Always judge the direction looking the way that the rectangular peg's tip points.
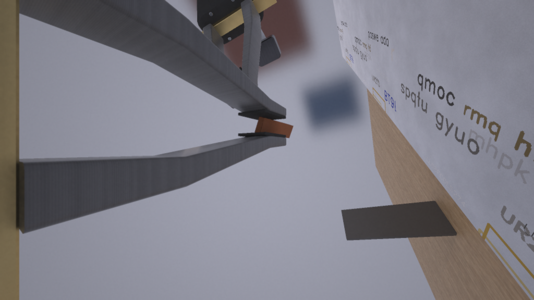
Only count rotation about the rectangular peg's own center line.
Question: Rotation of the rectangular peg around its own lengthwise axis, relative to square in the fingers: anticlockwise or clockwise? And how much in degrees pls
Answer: 21° clockwise

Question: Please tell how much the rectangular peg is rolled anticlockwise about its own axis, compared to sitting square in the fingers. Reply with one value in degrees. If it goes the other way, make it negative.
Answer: -21
